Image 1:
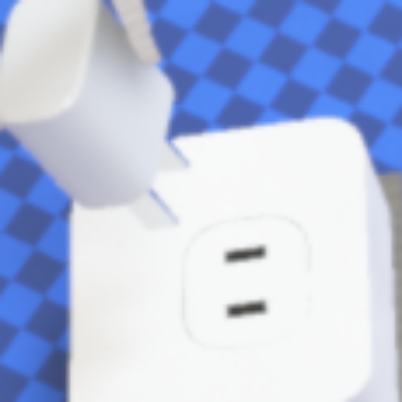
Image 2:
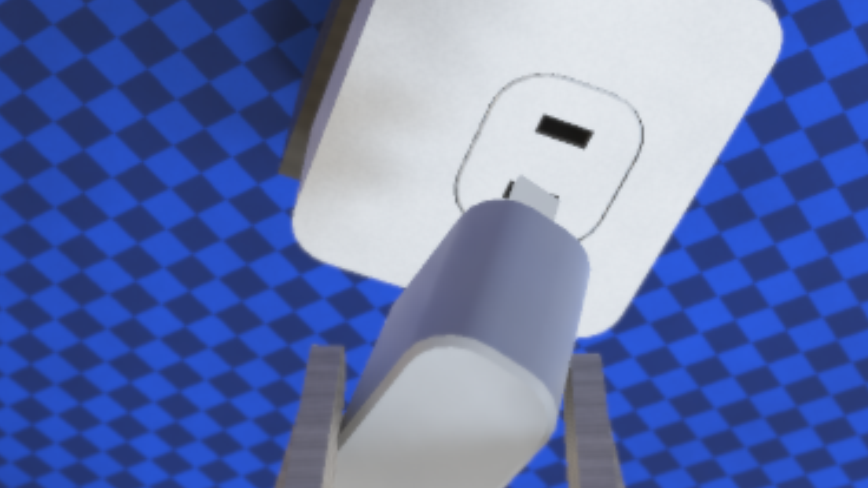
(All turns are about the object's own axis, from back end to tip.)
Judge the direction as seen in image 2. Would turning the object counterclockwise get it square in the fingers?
yes
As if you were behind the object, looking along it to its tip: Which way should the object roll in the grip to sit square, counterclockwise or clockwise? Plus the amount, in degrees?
30.0° counterclockwise
